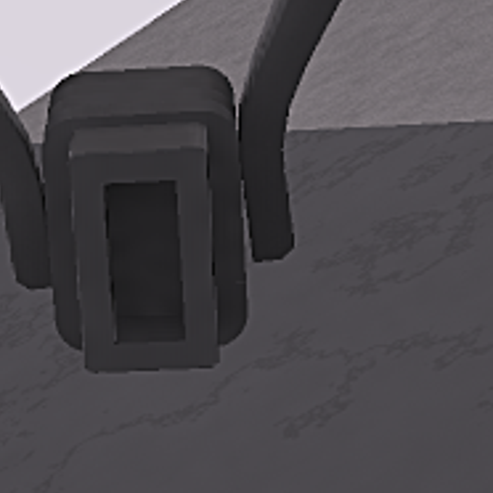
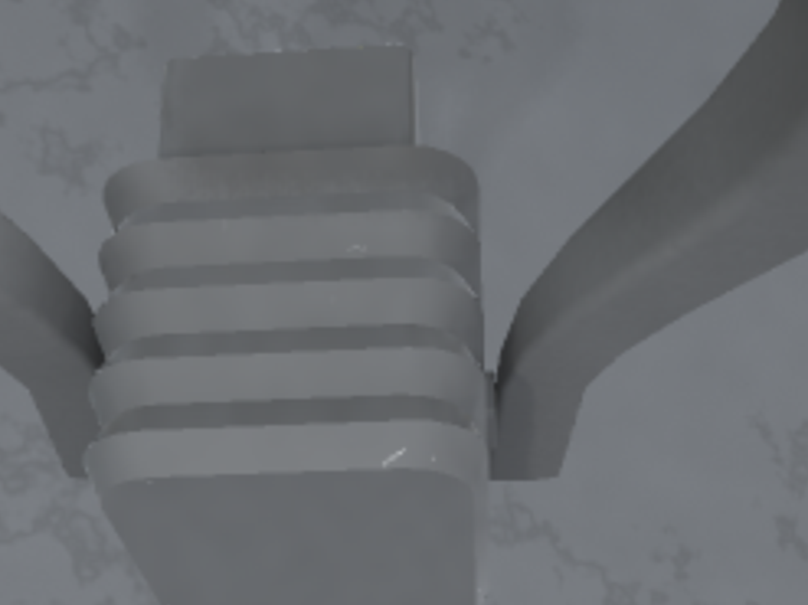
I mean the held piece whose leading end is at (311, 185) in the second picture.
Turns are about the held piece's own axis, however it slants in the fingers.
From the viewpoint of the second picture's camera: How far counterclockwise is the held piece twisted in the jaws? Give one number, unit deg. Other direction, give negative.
5

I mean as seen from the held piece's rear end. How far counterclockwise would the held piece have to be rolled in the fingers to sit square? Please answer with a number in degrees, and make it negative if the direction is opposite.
-5

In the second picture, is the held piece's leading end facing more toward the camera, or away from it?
Away

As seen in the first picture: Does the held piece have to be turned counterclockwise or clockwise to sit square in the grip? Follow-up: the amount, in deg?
Counterclockwise, 5°
